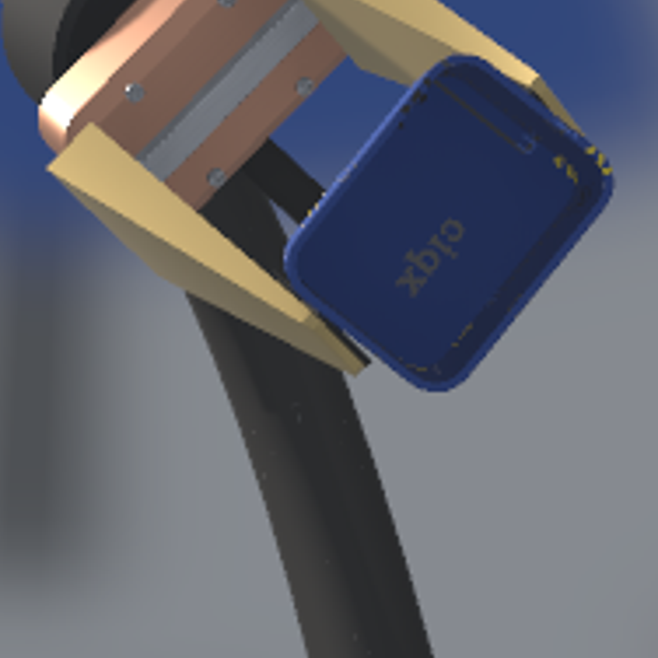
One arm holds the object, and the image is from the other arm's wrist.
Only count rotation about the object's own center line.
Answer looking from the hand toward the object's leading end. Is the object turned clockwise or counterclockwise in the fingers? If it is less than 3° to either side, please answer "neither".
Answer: clockwise
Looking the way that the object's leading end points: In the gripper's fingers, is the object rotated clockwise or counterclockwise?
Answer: clockwise
